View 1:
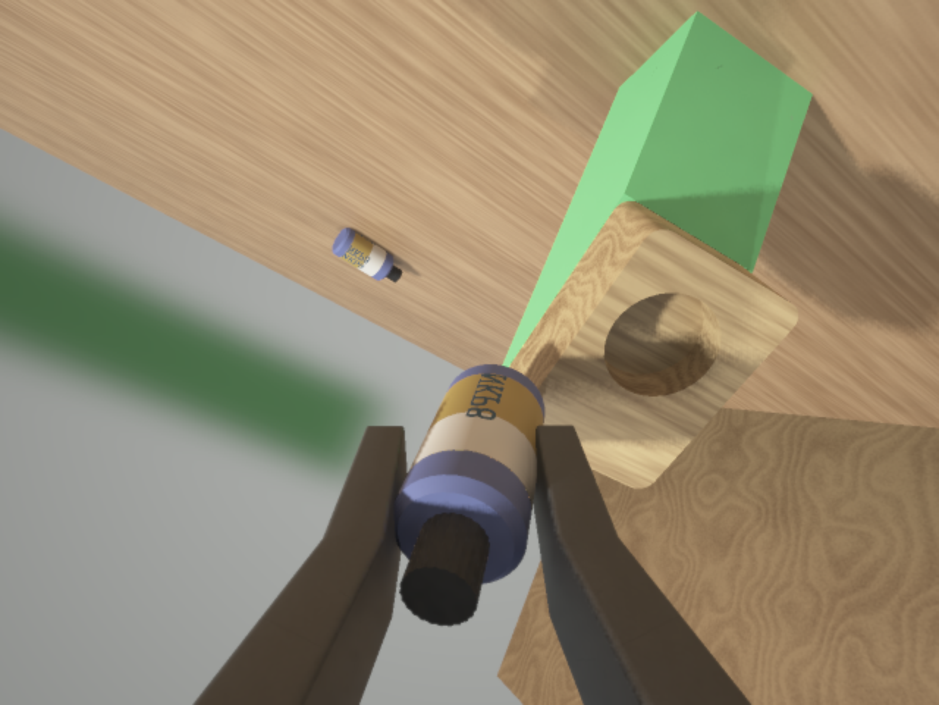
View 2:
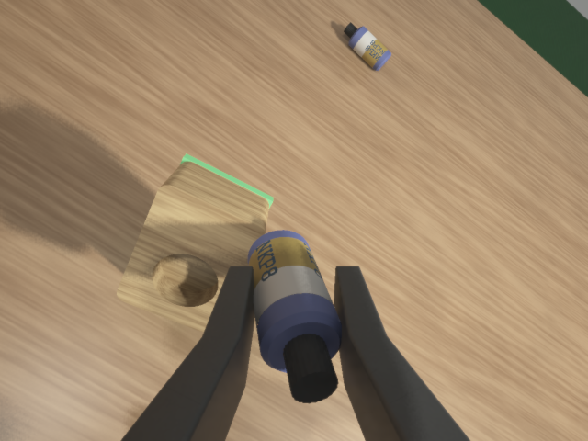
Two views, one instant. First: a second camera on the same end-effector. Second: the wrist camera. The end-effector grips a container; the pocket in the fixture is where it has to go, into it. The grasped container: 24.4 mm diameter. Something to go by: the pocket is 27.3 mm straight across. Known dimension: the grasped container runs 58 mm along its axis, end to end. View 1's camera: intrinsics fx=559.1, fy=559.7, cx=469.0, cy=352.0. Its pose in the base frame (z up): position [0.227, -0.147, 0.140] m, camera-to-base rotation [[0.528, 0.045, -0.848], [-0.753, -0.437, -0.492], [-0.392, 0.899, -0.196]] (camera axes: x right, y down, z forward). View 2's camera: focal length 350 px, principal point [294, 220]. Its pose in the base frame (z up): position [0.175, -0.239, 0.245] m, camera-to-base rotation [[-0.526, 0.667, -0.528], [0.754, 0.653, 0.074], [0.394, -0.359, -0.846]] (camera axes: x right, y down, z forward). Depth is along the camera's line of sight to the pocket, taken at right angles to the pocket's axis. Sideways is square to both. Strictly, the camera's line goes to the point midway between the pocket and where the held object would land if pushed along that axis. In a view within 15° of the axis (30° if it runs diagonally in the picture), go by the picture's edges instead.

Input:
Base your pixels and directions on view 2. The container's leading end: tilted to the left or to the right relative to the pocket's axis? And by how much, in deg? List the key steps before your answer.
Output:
Leading end at [278, 254]
50 mm back along its center line: [307, 360]
If it were straight, that would be at [271, 357]
The difference has a component of 36.2 px to the right
At about 3.68 px/mm, that's 36.2 / 3.68 = 9.8 mm
Its tail end leans asin(9.8 / 50) = 11° that way, so its leading end points to the left
So: Left, 11 degrees
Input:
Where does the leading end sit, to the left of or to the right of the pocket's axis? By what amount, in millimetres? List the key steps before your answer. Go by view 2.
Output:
Leading end at [278, 254], pocket at [185, 281]
Gap along the axis ≈ 2.1 mm
Pushed straight in, it lands at [278, 251]
Its miss has a component of 81.9 px to the right
Scale that way ≈ 2.49 px/mm
Offset = 81.9 / 2.49 = 32.9 mm
So: Right, 32.9 mm
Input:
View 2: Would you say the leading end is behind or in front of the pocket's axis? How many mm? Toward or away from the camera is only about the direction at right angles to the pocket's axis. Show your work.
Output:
View 2: leading end at [278, 254], pocket at [185, 281]
View 1: leading end at [495, 405], pocket at [662, 347]
Let g be the gap along the axis, d the offset away from view 2's camera, and s the offset to the right in view 2
s ≈ 32.8 mm
In view 2 it looks -22.1 mm out along the axis: 0.65 g + 0.75 d - 0.13 s = -22.1
In view 1 it looks -8.9 mm out along the axis: 0.54 g - 0.49 d - 0.69 s = -8.9
Solving: g = 2.2 mm, d = -25.6 mm
So: In front, 25.6 mm
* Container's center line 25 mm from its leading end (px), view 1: [477, 466]
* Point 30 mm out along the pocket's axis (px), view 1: [711, 419]
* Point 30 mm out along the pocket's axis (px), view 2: [161, 335]
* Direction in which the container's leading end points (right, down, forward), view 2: [-0.19, -0.49, 0.85]
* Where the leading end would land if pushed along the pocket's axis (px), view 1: [495, 400]
